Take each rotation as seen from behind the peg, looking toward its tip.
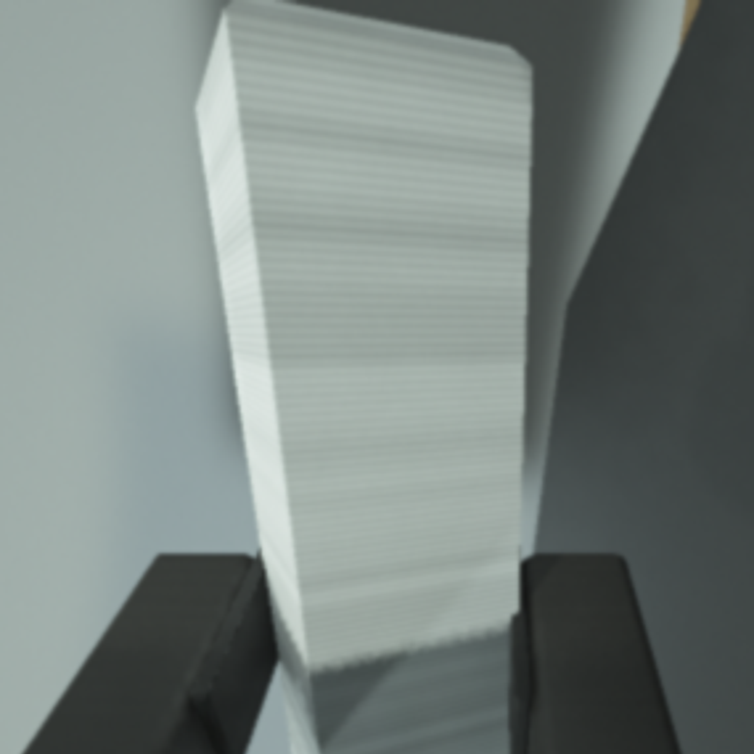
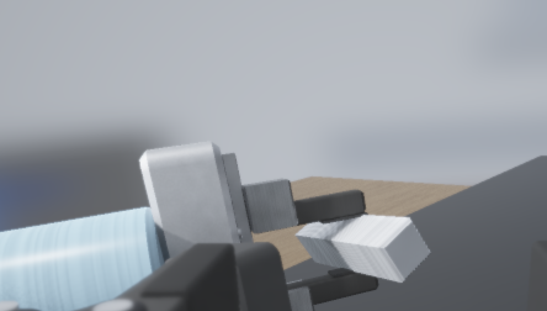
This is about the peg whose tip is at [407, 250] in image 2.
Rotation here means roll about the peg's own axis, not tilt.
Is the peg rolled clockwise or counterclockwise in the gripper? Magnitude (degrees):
Clockwise, 26°
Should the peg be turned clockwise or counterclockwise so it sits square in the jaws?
Counterclockwise
